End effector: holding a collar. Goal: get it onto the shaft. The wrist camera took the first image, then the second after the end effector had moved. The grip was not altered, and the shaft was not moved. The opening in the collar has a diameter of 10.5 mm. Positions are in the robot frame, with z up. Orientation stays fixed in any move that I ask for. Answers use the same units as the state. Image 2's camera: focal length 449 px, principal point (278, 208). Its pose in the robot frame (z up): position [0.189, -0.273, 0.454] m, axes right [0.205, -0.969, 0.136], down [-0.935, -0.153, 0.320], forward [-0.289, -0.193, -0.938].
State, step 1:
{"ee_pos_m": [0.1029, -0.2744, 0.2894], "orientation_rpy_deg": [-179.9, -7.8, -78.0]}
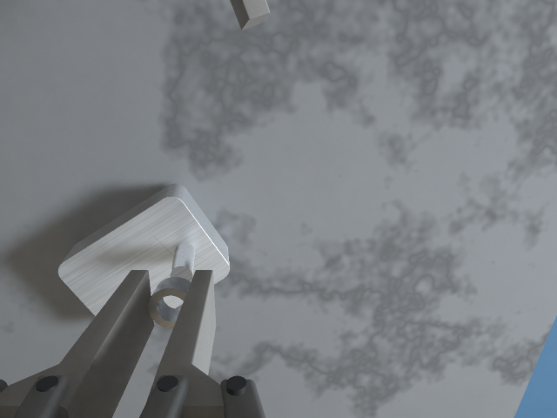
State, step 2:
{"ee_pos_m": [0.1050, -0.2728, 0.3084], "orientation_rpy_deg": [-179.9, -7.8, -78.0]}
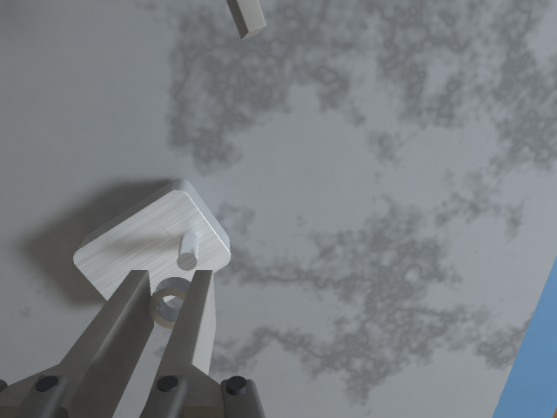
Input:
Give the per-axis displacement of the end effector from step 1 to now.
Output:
[0.0021, 0.0016, 0.0190]
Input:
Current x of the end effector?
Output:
0.1050
